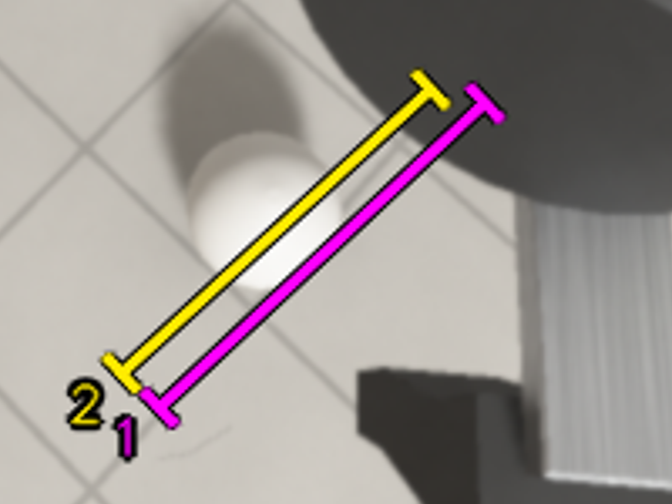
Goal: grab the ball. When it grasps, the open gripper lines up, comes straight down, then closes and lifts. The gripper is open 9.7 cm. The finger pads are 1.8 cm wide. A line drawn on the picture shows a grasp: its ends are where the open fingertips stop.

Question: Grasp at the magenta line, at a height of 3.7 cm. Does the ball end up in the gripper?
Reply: No.
